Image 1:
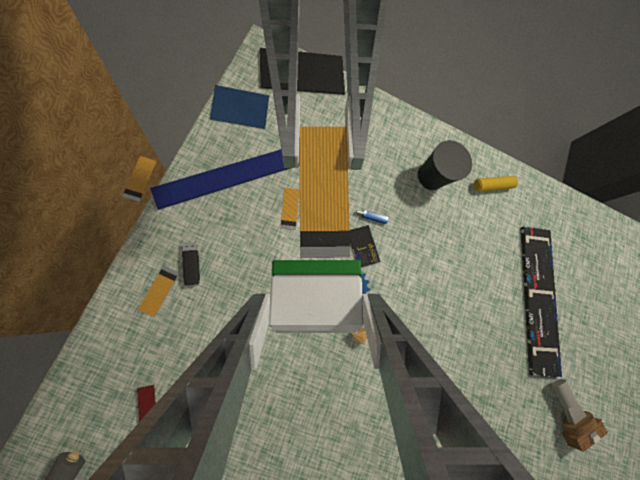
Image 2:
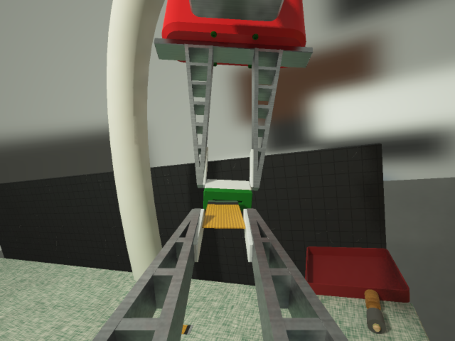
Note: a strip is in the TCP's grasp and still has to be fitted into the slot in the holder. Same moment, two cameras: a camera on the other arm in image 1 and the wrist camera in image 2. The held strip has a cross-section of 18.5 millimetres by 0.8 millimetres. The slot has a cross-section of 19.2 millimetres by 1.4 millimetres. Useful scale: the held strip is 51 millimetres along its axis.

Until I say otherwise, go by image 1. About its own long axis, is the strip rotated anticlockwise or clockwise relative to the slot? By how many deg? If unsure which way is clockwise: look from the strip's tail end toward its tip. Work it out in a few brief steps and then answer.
Across its tip, its midline runs from [300, 257] to [350, 257]
Matched to the slot, that would run from [300, 258] to [350, 257]
So it's rolled about 2° anticlockwise
=> 2° anticlockwise
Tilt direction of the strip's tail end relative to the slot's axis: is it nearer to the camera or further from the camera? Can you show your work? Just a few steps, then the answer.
Tip at [325, 257]
50 mm back along its center line: [323, 129]
If it were straight, that would be at [324, 143]
The difference has a component of 16.0 px nearer to the camera
At about 1.56 px/mm, that's 16.0 / 1.56 = 10.3 mm
Its tail end leans asin(10.3 / 50) = 12° that way, so its tip points further from the camera
=> Nearer
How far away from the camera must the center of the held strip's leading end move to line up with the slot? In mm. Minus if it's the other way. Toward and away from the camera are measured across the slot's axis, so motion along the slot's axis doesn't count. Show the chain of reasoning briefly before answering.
Image 1: tip at [325, 257], slot at [316, 264]
Image 2: tip at [222, 201], slot at [227, 201]
Let g be the gap along the axis, d the offset away from image 1's camera, and s the offset to the right in image 1
s ≈ 3.1 mm
In image 1 it looks 2.7 mm out along the axis: 0.96 g - 0.27 d = 2.7
In image 2 it looks -0.2 mm out along the axis: 0.41 g + 0.91 d - 0.06 s = -0.2
Solving: g = 2.5 mm, d = -1.1 mm
=> 1.1
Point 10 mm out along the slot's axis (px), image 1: [316, 239]
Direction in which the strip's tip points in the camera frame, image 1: [0.01, 0.99, -0.14]
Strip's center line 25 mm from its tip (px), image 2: [223, 211]
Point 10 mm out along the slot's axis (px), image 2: [227, 208]
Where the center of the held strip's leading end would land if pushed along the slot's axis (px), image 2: [223, 199]
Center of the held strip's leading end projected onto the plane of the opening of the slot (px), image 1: [325, 264]
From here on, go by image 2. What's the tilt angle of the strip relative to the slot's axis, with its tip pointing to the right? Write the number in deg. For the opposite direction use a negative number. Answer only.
-1
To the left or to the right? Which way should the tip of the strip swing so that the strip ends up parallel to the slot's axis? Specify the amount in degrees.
1° right
